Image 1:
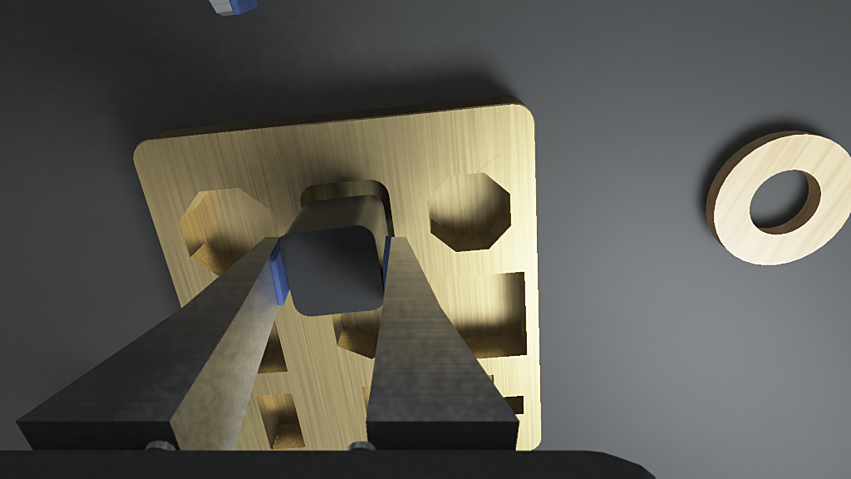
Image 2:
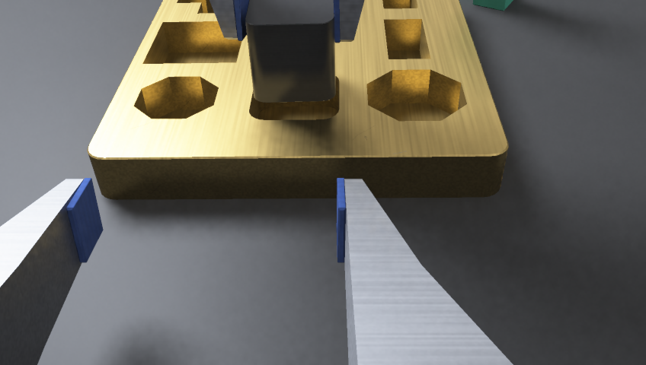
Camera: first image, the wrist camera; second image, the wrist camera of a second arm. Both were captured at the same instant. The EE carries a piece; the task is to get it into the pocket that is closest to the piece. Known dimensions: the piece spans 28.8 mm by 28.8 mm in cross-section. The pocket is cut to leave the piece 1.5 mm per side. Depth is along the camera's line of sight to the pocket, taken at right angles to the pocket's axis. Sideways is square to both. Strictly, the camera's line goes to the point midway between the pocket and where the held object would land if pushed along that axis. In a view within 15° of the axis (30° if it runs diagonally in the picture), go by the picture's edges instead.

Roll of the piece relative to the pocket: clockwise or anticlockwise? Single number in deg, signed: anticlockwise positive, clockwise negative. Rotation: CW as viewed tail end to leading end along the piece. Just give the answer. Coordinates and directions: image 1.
+1
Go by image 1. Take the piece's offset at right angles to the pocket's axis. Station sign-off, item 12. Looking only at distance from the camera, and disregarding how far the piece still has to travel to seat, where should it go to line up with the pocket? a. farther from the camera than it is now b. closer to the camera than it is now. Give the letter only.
b
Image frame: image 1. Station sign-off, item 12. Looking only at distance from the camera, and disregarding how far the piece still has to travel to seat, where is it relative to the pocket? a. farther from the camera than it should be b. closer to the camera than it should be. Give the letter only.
a
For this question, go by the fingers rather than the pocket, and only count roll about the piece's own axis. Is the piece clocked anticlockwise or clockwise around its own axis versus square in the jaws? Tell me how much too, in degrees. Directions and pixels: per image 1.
7 degrees anticlockwise
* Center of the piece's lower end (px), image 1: [347, 236]
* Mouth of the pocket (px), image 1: [348, 224]
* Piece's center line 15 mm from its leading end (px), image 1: [340, 253]
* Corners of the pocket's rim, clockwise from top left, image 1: [296, 186], [386, 177], [398, 260], [313, 268]
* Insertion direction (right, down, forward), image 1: [0.02, -0.39, 0.92]
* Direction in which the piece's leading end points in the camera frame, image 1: [0.02, -0.39, 0.92]
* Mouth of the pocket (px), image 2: [295, 95]
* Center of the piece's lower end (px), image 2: [295, 80]
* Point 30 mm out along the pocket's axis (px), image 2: [290, 18]
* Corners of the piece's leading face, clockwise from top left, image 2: [258, 62], [334, 60], [336, 101], [252, 103]
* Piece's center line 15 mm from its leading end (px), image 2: [293, 43]
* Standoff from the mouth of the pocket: 4.5 mm
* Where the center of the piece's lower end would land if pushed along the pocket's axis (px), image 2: [296, 91]
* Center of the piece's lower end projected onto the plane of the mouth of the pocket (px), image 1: [349, 231]
